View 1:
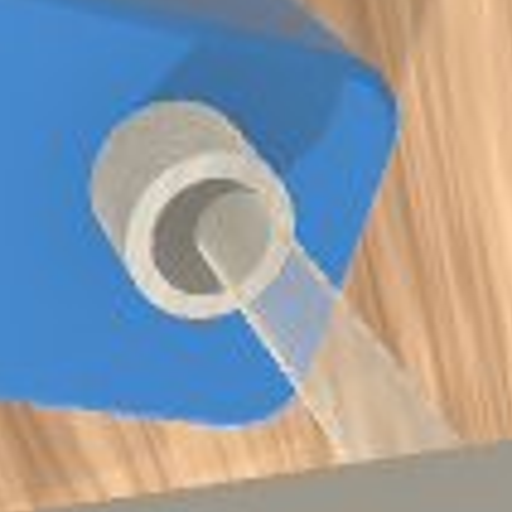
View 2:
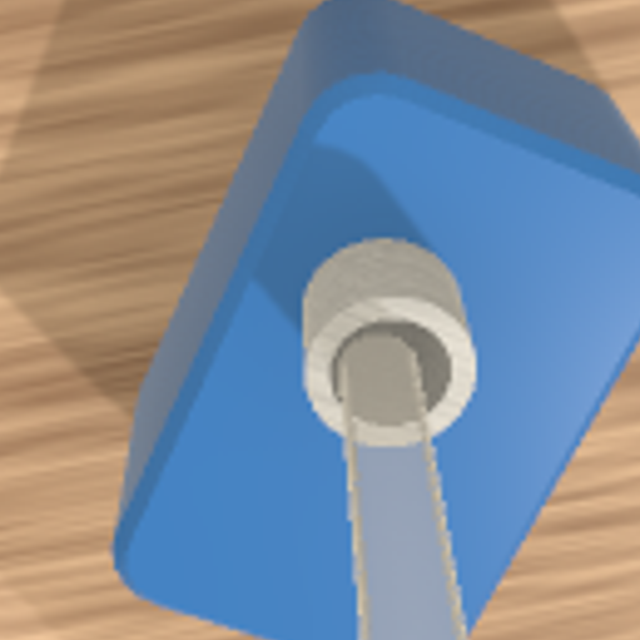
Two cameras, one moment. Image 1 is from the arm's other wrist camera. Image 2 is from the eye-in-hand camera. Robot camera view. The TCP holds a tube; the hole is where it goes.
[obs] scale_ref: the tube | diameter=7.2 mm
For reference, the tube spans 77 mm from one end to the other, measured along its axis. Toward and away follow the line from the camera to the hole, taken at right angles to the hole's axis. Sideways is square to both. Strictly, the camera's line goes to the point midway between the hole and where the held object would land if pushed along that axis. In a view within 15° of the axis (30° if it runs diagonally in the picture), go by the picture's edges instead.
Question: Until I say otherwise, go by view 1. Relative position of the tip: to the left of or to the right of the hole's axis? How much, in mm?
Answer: Right, 2.1 mm

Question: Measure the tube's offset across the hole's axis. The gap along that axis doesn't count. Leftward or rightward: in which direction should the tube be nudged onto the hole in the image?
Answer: Leftward

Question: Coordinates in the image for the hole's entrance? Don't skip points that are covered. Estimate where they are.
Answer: [211, 238]

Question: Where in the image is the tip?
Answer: [234, 230]

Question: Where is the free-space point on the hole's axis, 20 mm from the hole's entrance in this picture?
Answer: [287, 343]

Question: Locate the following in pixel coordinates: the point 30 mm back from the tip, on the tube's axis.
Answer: [363, 400]

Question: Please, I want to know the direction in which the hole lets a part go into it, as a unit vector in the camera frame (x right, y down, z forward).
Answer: [-0.34, -0.61, 0.72]

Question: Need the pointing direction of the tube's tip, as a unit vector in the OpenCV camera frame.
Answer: [-0.34, -0.61, 0.72]

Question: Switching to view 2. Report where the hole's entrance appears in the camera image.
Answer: [390, 373]

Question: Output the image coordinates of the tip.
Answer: [378, 368]

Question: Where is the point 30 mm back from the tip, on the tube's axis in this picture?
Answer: [404, 571]

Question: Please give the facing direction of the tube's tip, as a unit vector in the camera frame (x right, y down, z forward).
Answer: [-0.05, -0.40, 0.91]

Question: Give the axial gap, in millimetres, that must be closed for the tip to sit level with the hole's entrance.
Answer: 1.9 mm

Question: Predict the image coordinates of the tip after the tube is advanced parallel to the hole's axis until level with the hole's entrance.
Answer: [377, 358]

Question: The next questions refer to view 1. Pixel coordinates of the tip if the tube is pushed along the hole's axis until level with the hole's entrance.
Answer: [227, 221]

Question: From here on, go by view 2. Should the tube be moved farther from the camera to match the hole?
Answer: Yes

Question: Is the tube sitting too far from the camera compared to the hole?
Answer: No
